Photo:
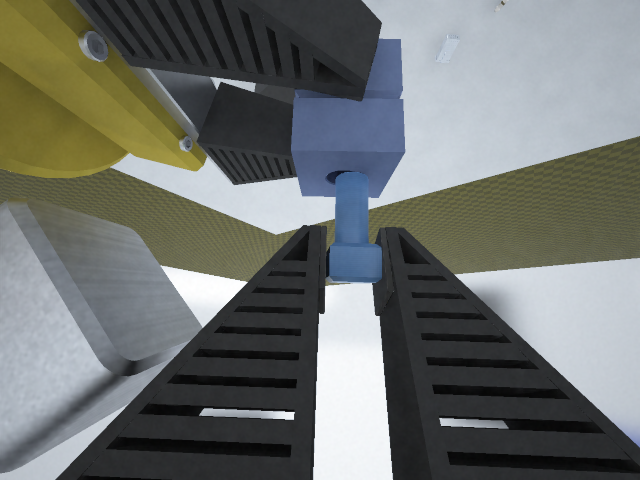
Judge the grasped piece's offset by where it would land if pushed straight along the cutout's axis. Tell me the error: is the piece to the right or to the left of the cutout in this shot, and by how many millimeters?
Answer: To the right, 2.1 millimeters
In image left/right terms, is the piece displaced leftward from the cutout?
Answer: No
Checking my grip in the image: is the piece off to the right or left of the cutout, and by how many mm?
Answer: Right, 2.1 mm
